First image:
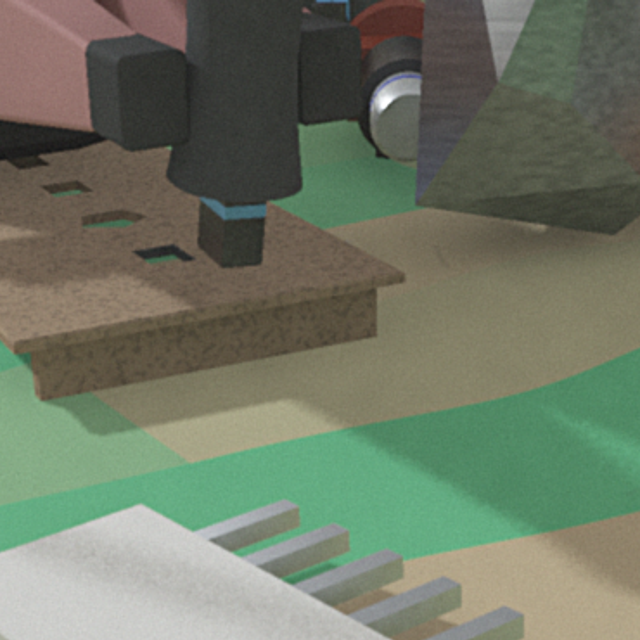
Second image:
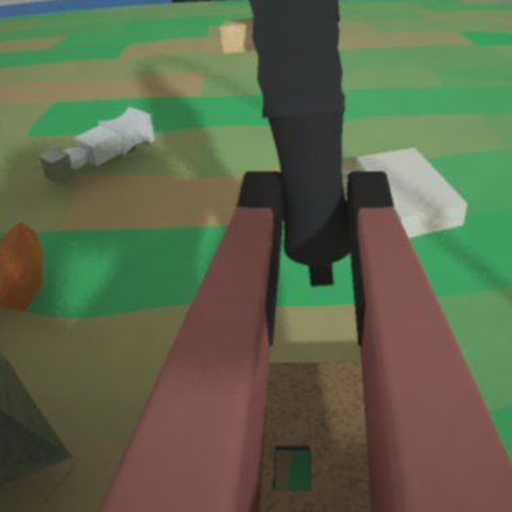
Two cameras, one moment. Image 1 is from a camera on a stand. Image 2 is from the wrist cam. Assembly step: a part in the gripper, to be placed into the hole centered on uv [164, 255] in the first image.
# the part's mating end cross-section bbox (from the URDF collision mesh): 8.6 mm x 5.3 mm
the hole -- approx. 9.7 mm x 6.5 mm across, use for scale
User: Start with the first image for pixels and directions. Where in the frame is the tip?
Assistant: [229, 256]

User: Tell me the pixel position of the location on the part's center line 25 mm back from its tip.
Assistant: [241, 52]

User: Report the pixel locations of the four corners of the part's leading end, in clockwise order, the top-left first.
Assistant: [198, 247], [236, 244], [260, 265], [222, 268]

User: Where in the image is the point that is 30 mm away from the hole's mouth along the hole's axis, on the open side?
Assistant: [150, 52]

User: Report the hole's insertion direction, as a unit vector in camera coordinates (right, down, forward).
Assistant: [0.08, 0.92, 0.39]

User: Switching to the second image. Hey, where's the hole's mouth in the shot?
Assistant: [292, 467]

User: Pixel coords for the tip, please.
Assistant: [322, 275]

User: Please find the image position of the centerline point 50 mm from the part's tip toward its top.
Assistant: [301, 65]

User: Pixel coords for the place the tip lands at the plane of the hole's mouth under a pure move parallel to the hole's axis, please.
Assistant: [321, 308]

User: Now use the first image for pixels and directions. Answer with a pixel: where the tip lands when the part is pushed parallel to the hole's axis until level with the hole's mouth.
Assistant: [233, 346]

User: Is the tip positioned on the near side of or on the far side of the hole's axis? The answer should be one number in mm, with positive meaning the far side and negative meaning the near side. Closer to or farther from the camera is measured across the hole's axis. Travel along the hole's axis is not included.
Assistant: -43

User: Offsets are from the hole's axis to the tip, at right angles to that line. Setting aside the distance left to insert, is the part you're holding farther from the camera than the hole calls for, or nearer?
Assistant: Nearer

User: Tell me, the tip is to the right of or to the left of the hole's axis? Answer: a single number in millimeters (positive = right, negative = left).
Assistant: 9

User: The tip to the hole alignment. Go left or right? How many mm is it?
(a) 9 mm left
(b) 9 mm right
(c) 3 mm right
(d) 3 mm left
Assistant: a

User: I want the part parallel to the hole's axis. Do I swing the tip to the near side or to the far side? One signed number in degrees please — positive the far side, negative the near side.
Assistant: -3

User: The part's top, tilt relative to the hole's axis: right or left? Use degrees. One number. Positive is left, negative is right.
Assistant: -6

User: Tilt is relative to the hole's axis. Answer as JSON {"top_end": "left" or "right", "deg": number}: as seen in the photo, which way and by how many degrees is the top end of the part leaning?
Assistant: {"top_end": "right", "deg": 6}

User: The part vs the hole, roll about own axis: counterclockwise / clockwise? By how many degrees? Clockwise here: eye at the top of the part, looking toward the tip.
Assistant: clockwise, 1°

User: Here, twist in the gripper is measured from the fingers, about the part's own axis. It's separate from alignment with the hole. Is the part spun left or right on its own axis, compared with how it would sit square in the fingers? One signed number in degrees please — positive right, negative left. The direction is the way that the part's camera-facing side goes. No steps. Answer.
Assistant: 0

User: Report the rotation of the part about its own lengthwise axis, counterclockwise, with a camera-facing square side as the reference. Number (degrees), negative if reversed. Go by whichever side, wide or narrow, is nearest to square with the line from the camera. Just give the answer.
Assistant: 22

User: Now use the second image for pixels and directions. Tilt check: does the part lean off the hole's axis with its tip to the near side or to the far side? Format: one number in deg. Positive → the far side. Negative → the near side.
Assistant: -5

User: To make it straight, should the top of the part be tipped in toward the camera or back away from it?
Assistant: It should be tipped 5 degrees in toward the camera.

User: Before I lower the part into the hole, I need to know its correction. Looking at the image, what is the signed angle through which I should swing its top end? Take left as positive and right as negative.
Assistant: -5°

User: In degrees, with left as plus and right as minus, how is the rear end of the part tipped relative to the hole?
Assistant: +5°
